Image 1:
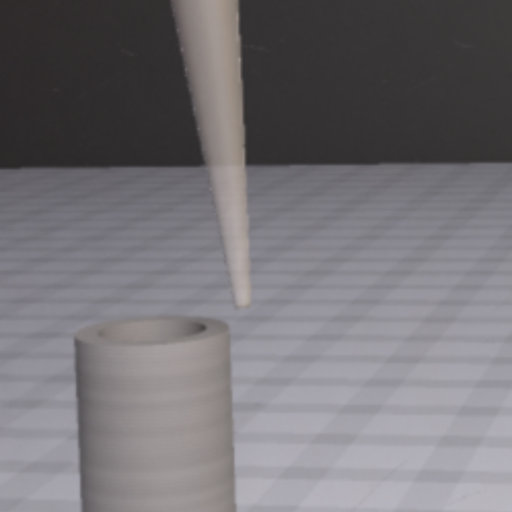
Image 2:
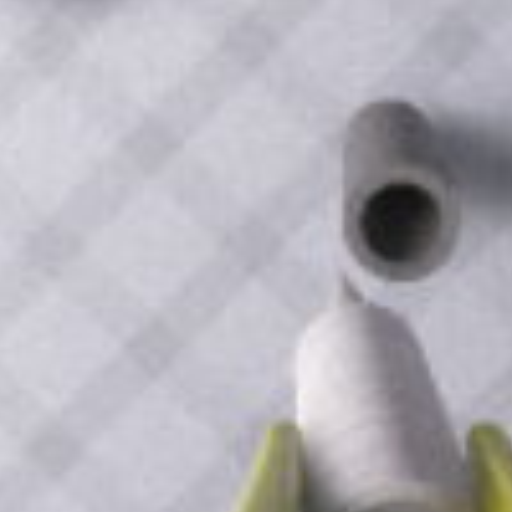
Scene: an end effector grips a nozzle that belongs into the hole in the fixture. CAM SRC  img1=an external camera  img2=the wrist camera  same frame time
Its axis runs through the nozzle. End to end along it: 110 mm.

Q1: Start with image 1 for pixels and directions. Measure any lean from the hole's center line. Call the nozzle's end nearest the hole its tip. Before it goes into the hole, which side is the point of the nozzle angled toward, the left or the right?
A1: It's angled toward the right.
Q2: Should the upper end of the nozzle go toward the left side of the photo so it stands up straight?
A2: No
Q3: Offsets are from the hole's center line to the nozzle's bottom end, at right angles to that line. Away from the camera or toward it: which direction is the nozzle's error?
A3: Toward the camera.
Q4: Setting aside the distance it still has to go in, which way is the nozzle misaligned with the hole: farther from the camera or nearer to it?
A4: Nearer
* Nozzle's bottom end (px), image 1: (243, 306)
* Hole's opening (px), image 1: (152, 330)
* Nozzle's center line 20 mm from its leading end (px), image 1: (221, 136)
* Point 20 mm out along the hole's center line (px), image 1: (145, 162)
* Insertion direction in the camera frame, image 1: [0.03, 1.00, 0.05]
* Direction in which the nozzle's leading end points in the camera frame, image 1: [0.12, 0.99, 0.05]
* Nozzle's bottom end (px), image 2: (340, 276)
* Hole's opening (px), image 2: (401, 223)
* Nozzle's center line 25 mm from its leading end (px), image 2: (349, 315)
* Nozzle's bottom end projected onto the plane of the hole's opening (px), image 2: (341, 270)
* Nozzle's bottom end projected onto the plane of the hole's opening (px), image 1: (244, 333)
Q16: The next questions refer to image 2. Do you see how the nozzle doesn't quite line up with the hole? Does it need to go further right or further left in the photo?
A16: It needs to go further right.
